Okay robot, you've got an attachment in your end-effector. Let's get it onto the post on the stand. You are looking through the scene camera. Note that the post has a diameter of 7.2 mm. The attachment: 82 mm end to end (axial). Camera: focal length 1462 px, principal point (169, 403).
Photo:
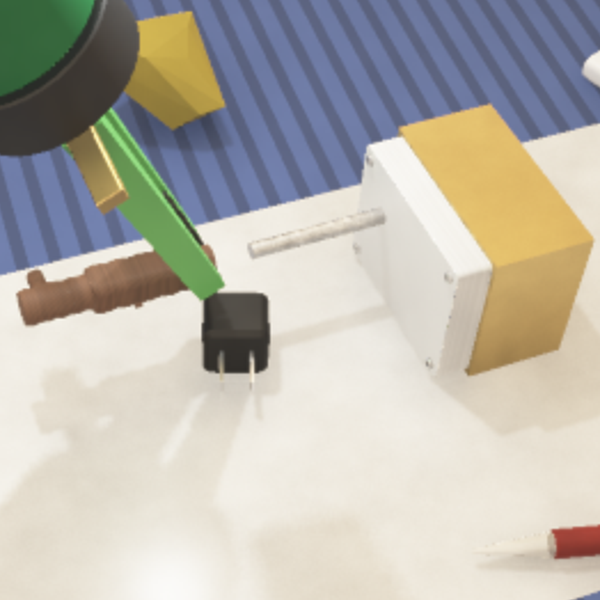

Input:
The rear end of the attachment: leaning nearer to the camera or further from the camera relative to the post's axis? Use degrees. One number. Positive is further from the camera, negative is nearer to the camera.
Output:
0
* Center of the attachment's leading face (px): (211, 259)
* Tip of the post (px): (250, 251)
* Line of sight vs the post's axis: 73°
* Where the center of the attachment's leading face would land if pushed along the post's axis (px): (253, 248)
